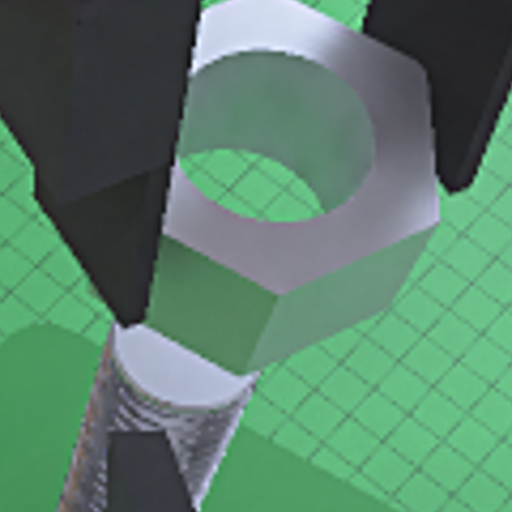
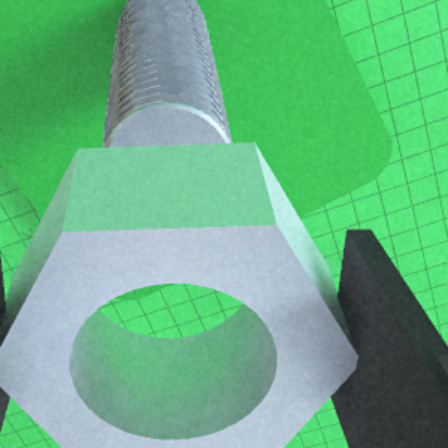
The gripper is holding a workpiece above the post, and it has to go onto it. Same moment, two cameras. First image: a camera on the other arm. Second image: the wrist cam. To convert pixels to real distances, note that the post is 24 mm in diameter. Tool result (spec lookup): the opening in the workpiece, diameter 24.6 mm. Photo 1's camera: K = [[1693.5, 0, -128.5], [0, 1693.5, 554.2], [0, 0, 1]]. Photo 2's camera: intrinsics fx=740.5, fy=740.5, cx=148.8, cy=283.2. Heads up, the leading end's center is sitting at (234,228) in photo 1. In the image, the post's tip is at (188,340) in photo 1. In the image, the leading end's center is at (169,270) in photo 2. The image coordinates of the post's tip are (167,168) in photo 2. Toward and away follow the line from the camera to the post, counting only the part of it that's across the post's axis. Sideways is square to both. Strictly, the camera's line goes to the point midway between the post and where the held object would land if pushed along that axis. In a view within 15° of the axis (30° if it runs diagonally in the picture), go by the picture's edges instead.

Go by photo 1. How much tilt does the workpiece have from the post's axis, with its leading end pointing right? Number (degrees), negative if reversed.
-0.4
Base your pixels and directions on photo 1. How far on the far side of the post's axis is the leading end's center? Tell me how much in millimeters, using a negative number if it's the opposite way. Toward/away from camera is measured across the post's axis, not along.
-0.9
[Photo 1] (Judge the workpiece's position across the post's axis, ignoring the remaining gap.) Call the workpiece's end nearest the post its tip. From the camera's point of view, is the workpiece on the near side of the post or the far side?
The near side.
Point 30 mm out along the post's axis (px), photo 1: (232,225)
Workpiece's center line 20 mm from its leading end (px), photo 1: (271,135)
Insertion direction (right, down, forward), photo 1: [-0.02, 0.38, 0.92]
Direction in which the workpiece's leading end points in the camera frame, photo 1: [-0.02, 0.38, 0.93]
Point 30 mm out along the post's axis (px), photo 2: (172,262)
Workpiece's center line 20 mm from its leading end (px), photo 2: (173,365)
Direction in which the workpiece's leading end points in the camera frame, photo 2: [0.00, -0.58, 0.82]
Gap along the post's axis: 30.7 mm
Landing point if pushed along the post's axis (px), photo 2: (165,173)
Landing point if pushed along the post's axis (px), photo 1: (189,346)
